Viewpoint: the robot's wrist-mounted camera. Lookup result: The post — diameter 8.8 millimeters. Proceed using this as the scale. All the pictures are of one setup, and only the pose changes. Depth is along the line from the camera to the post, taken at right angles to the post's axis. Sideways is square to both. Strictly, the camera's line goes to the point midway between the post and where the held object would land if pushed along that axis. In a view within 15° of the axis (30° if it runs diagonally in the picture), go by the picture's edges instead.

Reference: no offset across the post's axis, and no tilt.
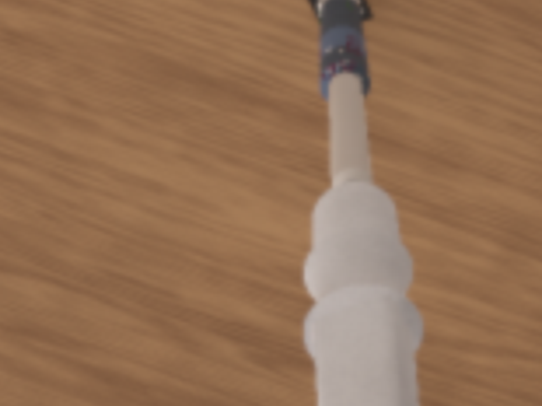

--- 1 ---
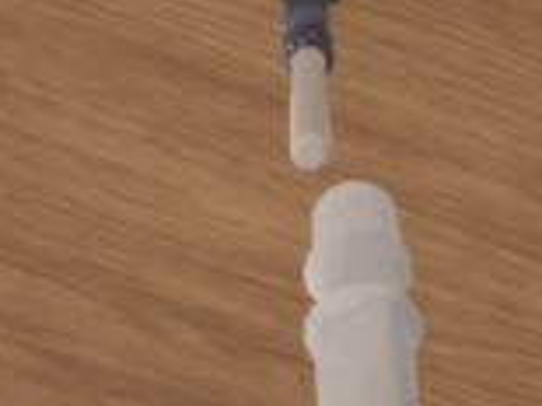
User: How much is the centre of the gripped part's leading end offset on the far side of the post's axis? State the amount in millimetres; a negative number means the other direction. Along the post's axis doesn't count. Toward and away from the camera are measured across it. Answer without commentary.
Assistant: +7.6
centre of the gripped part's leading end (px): [354, 217]

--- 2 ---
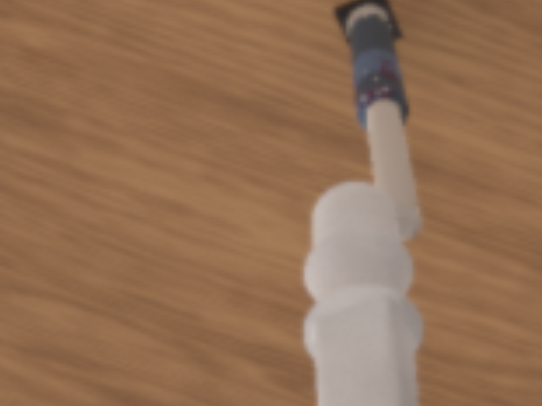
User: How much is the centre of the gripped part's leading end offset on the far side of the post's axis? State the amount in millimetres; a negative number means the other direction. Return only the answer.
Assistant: -5.1
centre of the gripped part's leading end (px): [354, 217]

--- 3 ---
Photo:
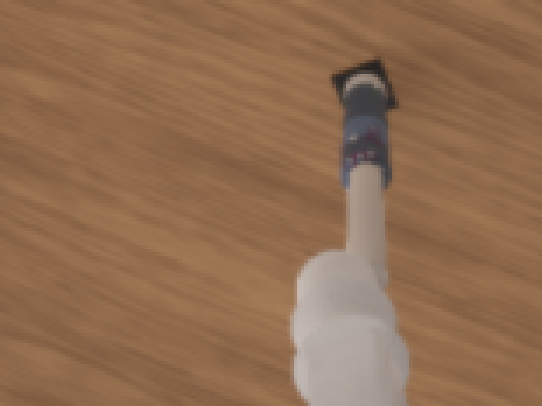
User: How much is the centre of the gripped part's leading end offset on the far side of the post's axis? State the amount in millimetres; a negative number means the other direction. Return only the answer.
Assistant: 0.0
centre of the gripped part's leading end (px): [337, 286]

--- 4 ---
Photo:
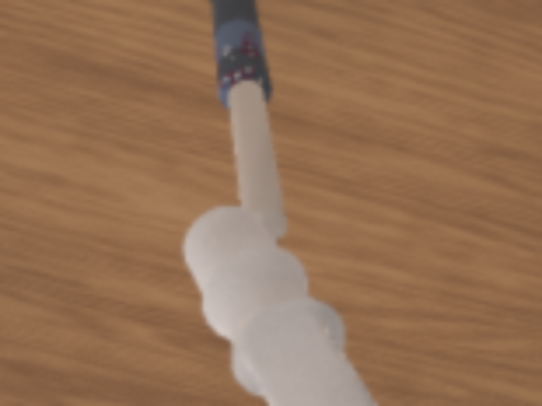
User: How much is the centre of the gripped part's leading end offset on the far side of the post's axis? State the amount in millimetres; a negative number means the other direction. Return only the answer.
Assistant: -2.2
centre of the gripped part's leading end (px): [224, 243]

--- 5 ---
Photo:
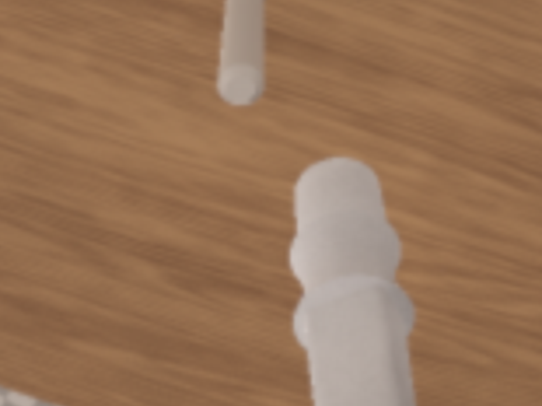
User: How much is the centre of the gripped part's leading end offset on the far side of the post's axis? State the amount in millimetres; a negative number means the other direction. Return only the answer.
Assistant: +21.3
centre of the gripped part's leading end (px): [337, 192]

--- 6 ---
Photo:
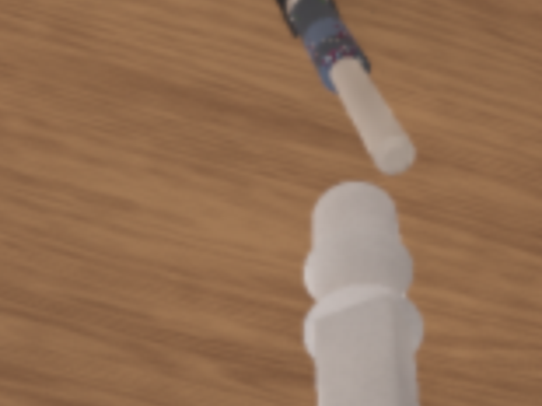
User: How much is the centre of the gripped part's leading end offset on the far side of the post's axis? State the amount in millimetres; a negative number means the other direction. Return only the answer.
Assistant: +1.6
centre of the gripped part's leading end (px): [354, 217]
